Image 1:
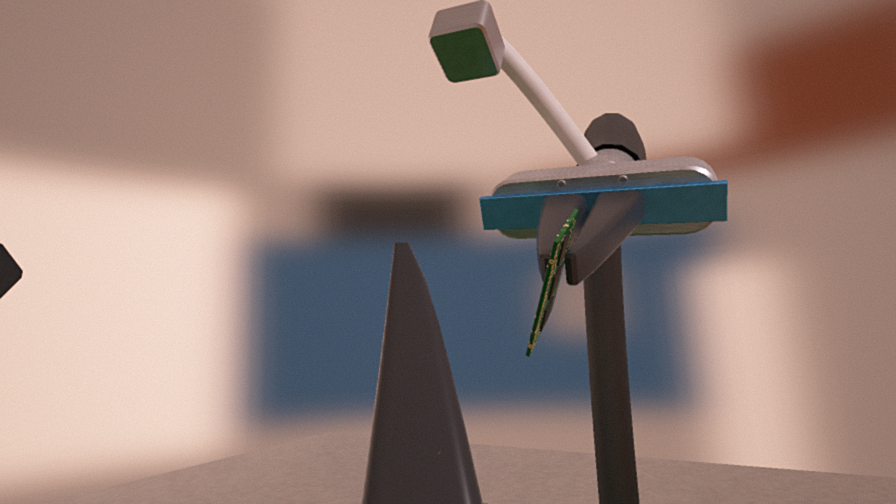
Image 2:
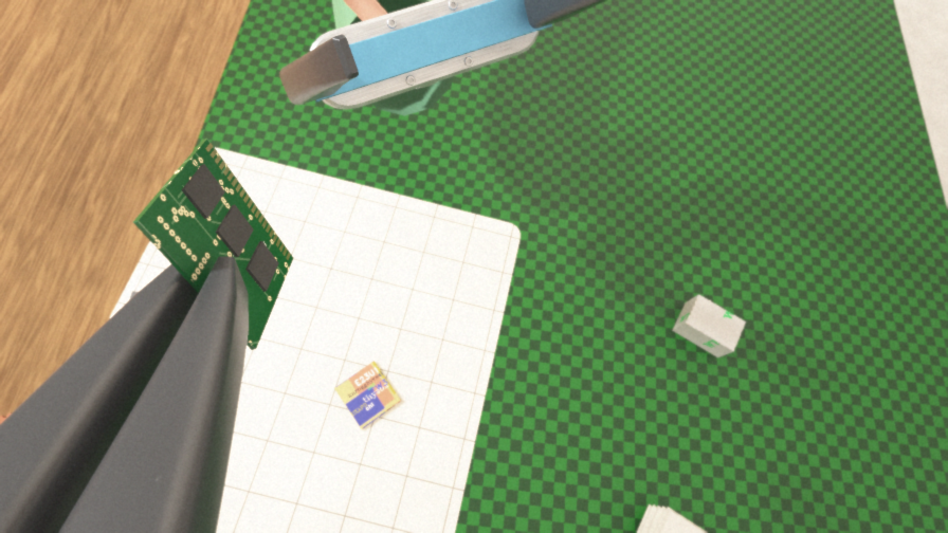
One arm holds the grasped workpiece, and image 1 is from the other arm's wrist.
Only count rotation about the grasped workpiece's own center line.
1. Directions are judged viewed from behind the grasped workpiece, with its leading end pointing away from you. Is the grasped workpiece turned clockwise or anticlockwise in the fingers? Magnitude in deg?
Anticlockwise, 18°
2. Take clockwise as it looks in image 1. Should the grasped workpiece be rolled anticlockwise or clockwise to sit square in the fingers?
Anticlockwise
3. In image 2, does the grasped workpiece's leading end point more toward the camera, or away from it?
Away
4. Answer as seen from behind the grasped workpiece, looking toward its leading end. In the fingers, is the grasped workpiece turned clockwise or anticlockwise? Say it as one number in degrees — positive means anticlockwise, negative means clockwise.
18
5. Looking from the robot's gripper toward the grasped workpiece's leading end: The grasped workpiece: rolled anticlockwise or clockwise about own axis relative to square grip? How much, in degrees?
Anticlockwise, 18°
